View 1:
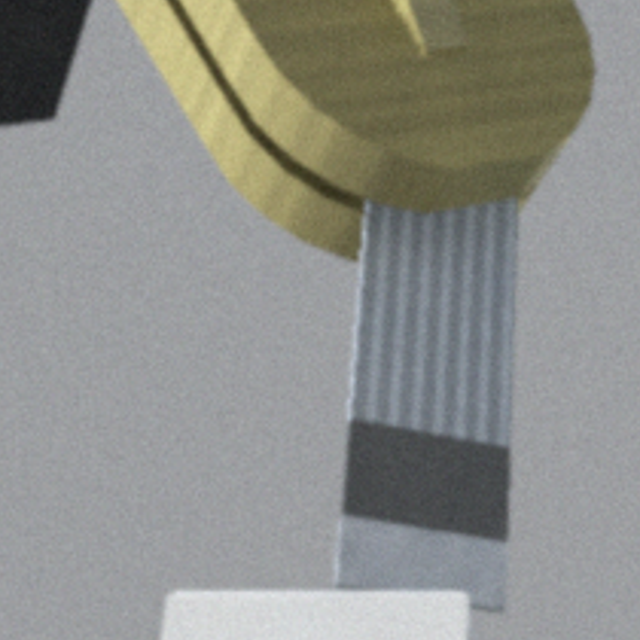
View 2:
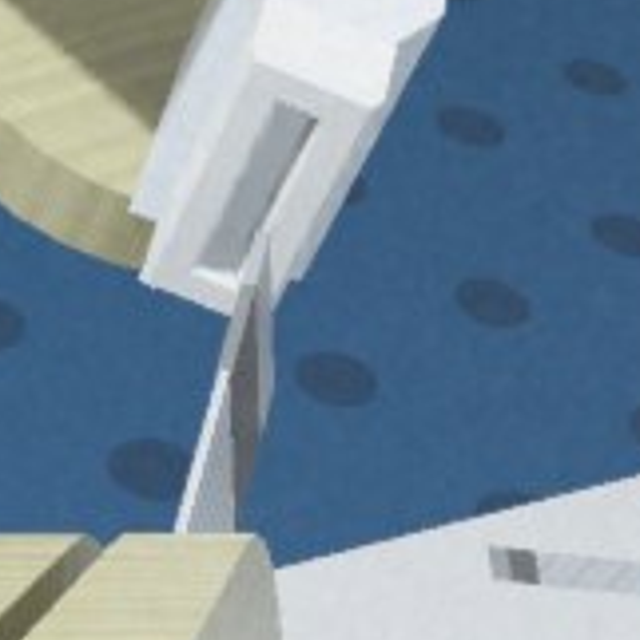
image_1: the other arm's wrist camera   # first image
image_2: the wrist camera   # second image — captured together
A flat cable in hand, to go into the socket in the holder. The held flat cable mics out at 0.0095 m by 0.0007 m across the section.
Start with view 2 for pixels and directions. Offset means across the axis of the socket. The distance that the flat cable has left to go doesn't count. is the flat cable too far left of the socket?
no

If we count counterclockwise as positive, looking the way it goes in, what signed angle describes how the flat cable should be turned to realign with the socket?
-22°

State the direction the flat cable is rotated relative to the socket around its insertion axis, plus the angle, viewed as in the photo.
counterclockwise, 22°

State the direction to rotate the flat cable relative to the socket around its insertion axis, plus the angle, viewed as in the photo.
clockwise, 22°

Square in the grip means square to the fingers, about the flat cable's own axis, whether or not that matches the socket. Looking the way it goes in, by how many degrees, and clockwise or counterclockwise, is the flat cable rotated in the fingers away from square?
It's rotated 3° clockwise away from square.

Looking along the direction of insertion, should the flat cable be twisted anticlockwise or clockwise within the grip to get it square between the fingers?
anticlockwise

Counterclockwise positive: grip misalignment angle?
-3°

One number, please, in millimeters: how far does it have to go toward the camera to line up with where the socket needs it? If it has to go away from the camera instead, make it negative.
+4.9 mm

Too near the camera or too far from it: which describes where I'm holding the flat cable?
Too far from it.
